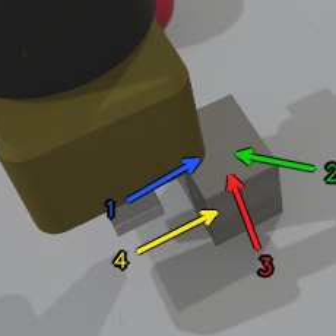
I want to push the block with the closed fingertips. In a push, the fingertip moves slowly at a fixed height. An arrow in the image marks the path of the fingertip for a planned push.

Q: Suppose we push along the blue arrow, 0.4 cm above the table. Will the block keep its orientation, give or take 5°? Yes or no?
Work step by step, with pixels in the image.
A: The push goes from (128, 200) to (197, 160).
In the image, it goes mostly right.
The center of mass is at (223, 169). Projected to the push's height, it's at (227, 188).
The push's line passes above the center of mass.
Pushing right, above the center of mass, turns it clockwise.
Answer: No
